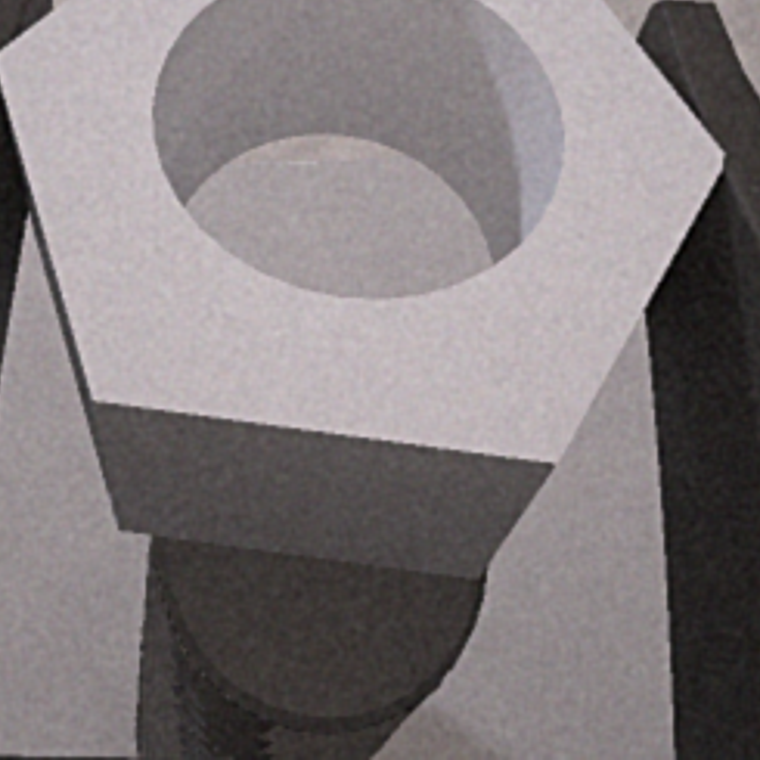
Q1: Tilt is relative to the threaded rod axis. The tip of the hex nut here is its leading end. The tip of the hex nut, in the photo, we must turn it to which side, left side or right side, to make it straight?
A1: left
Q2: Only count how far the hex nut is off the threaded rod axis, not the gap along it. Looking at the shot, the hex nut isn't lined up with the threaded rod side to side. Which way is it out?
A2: Left
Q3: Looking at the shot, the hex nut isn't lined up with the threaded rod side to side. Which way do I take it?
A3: Right
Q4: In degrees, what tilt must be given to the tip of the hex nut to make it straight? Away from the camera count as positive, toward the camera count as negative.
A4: -2°
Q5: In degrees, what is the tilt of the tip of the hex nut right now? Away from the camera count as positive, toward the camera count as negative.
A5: +2°
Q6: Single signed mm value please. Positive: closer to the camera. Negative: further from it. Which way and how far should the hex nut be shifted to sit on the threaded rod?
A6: 14.2
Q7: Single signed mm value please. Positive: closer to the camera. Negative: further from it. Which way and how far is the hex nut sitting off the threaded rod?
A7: -14.2
